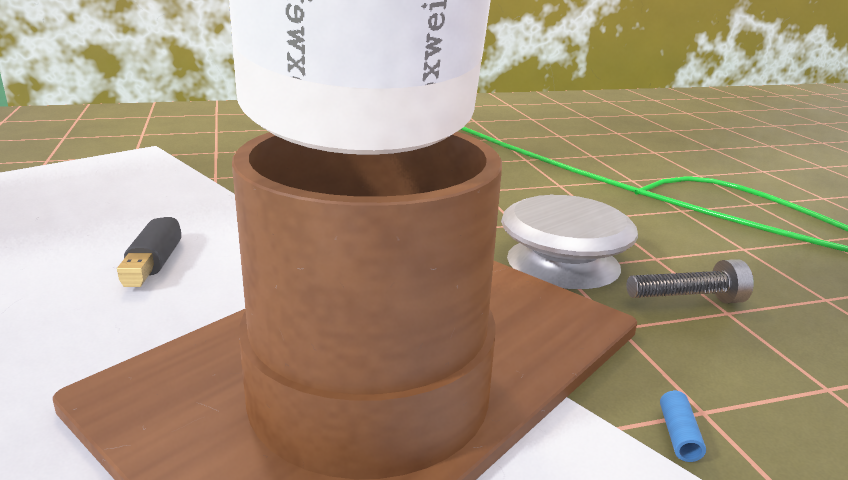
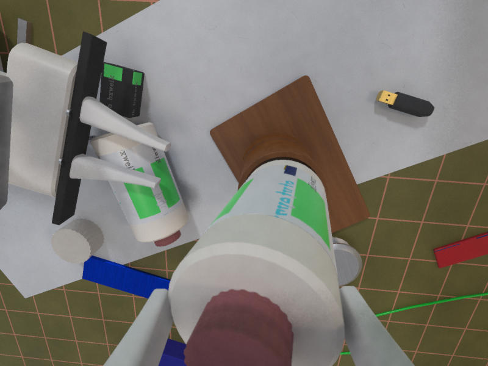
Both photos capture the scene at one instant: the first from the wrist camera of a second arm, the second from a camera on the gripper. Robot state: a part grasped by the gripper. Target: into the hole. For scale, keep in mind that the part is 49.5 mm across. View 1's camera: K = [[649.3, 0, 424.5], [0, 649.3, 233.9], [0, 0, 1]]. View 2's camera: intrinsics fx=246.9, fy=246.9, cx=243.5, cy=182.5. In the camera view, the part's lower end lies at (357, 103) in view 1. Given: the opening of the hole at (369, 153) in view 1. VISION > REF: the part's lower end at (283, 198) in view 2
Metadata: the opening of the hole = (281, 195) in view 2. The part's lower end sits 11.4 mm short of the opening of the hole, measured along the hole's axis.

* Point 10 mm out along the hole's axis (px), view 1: (369, 109)
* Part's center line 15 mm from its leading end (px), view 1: (360, 33)
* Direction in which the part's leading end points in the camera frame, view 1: [-0.09, 0.81, 0.57]
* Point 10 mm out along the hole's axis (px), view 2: (283, 201)
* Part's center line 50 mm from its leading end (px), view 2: (271, 242)
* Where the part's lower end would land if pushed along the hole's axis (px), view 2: (282, 191)
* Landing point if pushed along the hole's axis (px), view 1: (358, 154)
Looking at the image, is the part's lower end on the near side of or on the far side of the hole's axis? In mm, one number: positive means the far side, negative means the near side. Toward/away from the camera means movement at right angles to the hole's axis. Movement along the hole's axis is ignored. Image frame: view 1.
-0.6
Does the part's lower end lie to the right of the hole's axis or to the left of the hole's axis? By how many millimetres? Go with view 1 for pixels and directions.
Left, 2.5 mm
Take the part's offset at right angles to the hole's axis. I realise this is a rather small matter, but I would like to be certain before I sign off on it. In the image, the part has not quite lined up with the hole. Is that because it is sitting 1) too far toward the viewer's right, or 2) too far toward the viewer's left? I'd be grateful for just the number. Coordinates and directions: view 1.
2
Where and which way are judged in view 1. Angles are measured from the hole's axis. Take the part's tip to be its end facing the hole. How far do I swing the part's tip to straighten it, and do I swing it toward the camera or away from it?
11°, toward the camera
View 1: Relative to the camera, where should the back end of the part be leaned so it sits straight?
Away from the camera
